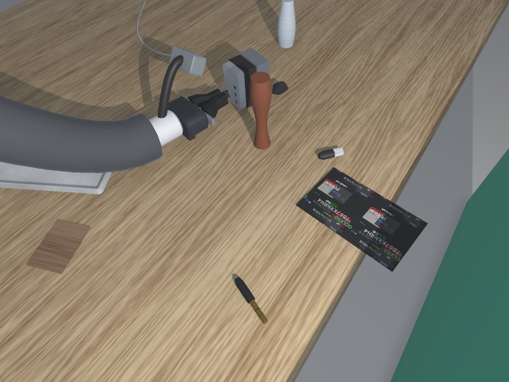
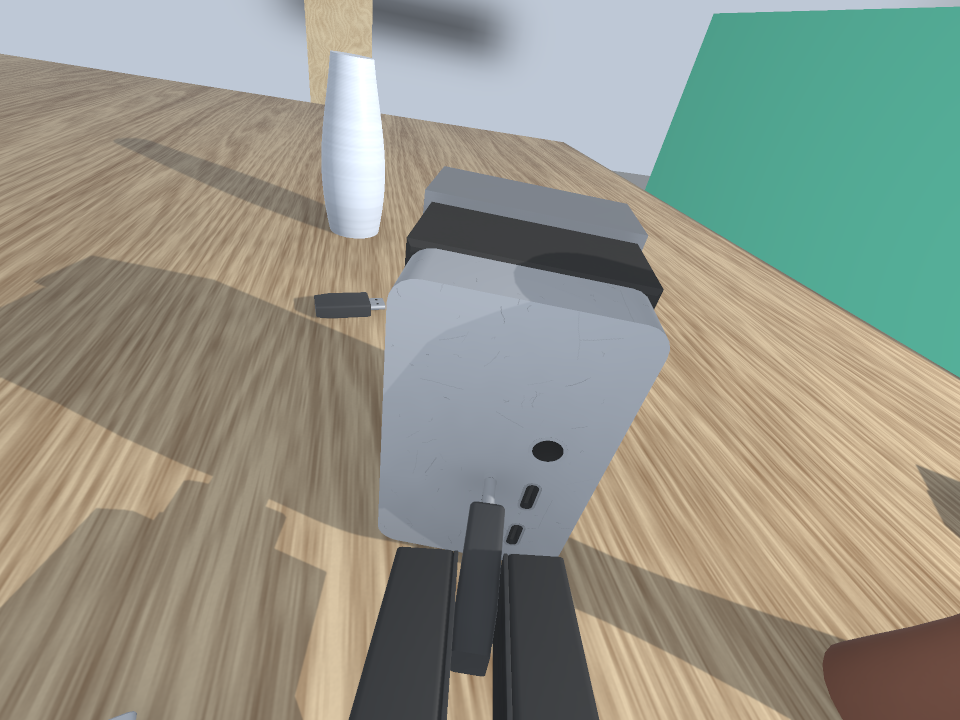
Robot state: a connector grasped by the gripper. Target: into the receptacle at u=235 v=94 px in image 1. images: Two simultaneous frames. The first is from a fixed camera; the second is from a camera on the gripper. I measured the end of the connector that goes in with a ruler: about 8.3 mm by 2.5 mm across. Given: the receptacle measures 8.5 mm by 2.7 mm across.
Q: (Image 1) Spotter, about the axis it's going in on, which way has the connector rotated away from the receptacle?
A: Counterclockwise

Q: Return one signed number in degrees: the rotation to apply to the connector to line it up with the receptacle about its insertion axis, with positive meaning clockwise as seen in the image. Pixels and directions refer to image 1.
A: 5

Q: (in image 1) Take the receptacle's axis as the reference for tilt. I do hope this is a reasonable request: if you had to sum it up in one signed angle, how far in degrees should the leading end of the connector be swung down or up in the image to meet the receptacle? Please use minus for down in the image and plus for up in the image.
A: -3°

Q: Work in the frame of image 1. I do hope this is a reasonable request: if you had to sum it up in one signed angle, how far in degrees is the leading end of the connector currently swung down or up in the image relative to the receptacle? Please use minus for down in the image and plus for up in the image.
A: +3°

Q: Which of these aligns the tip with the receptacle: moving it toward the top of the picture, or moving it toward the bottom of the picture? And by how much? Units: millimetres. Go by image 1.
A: down, 8 mm

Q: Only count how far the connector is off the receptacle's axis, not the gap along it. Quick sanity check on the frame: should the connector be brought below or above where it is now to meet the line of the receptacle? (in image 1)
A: Below

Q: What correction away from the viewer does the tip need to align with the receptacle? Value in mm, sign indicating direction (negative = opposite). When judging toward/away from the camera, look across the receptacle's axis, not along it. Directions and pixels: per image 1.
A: -5

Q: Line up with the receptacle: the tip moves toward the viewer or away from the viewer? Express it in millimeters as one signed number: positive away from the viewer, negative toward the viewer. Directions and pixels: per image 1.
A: -5

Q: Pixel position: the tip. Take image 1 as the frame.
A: (231, 91)

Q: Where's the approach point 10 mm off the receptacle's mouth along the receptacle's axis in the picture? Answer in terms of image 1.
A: (230, 97)

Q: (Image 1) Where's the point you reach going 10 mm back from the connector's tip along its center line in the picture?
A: (227, 94)

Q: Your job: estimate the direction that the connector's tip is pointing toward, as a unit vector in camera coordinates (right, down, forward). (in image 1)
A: [0.80, -0.53, 0.27]

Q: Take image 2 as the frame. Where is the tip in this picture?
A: (489, 488)

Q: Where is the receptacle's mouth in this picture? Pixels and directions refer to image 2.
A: (529, 497)

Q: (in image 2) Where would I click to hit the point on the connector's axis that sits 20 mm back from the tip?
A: (477, 590)

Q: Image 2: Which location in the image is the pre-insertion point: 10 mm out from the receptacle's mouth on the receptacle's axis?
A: (529, 541)

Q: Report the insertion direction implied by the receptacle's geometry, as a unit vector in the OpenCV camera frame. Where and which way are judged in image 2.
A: [0.10, -0.58, 0.81]

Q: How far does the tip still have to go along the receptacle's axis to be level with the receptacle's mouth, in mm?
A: 2 mm

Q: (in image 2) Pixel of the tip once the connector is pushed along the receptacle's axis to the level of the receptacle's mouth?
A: (489, 481)

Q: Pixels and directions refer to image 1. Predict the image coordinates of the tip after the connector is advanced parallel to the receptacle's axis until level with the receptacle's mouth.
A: (232, 91)
